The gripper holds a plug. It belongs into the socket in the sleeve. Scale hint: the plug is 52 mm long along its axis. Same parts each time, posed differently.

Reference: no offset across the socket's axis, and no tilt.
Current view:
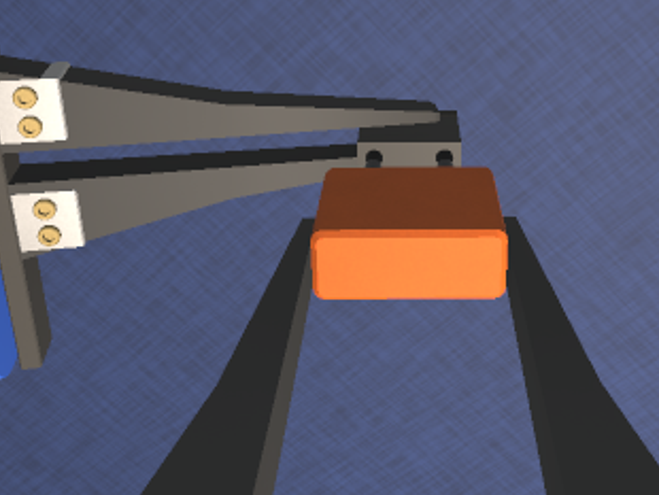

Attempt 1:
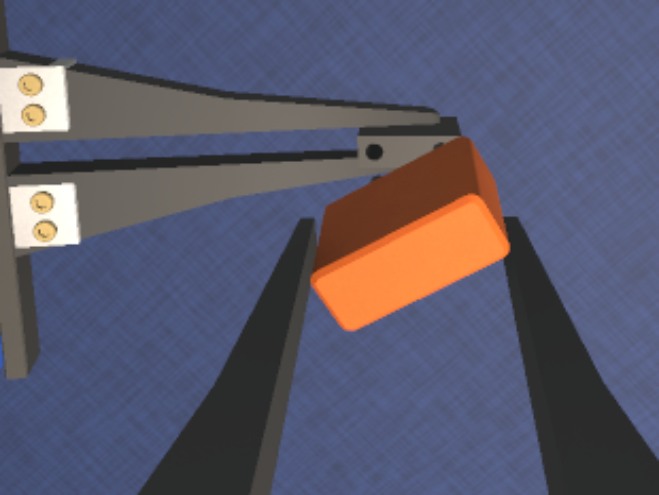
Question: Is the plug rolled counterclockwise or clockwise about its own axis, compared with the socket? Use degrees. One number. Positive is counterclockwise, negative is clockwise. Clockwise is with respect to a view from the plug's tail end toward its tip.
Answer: 29.3
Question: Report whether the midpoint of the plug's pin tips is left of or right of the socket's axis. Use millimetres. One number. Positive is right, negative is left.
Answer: 0
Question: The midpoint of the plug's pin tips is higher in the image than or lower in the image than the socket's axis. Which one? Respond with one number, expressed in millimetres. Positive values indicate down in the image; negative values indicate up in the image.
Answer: 2
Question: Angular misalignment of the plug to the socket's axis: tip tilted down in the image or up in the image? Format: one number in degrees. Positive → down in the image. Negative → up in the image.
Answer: -9.0
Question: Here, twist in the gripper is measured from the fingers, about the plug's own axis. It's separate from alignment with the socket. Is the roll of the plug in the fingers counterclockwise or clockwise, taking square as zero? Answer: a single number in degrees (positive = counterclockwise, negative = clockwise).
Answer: 29.3
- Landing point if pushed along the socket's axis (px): [409, 160]
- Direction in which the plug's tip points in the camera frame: [-0.01, -0.36, 0.93]

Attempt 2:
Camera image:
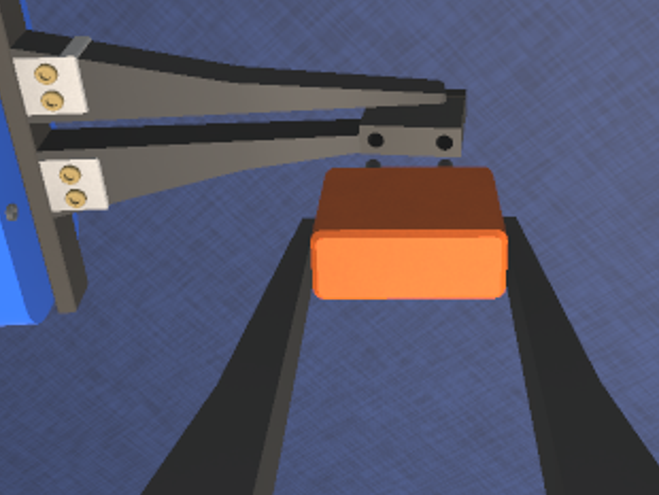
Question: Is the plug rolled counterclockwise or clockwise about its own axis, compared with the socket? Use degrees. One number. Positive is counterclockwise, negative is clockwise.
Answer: -0.6
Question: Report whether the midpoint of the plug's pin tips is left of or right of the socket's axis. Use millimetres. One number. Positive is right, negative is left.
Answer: 1
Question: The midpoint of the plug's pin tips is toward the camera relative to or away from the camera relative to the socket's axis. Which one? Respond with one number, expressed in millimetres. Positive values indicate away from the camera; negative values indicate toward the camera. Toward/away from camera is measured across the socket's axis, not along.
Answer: 1
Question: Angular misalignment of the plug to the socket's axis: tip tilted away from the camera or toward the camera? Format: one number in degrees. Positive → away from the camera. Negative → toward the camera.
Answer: 7.9
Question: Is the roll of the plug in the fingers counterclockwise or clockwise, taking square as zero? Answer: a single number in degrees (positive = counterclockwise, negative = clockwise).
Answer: 0.0
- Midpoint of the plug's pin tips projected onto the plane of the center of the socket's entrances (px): [413, 146]
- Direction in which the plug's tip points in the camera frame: [-0.01, -0.36, 0.93]

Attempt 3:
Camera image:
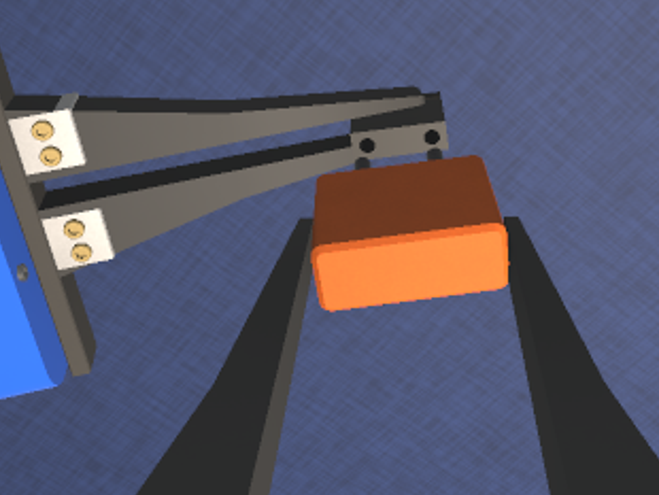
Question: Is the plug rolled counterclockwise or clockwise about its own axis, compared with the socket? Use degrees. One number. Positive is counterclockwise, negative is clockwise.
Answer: -1.1
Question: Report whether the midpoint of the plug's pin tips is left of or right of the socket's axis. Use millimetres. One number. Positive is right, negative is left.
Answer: -1
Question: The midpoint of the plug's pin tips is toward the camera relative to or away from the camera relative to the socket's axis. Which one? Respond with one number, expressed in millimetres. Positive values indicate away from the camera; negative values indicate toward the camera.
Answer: -6
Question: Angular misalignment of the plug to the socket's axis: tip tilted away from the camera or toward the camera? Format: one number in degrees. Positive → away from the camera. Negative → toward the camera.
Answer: -1.8
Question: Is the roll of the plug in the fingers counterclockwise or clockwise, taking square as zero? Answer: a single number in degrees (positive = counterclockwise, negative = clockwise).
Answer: 5.8
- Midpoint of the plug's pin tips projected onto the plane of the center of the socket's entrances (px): [396, 123]
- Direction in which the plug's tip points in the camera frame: [-0.07, -0.41, 0.91]

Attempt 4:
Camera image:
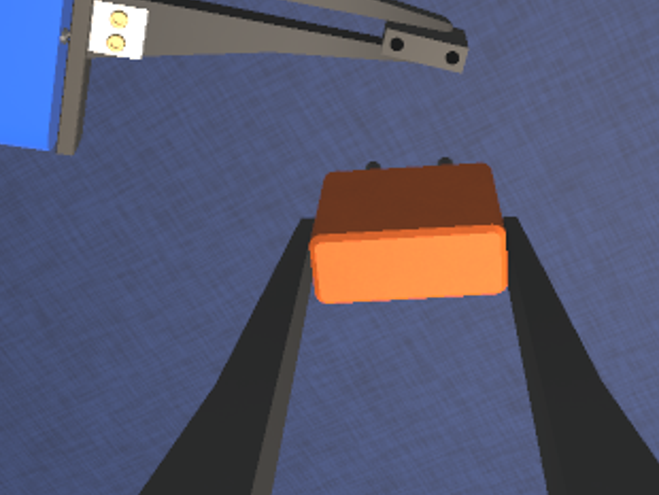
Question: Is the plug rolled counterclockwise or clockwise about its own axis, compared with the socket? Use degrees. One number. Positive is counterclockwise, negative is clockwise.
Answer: 17.8
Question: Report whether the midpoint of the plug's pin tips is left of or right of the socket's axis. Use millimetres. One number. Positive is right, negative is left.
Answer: -6
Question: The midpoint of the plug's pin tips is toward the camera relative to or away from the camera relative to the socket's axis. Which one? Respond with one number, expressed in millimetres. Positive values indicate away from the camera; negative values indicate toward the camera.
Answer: 12
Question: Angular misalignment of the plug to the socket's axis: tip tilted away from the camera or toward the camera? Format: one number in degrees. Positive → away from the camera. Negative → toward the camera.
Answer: -0.4
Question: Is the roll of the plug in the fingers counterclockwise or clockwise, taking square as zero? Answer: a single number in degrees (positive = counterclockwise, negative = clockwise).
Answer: 3.4
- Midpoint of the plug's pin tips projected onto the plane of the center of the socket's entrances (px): [408, 87]
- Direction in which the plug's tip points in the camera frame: [-0.01, -0.36, 0.93]
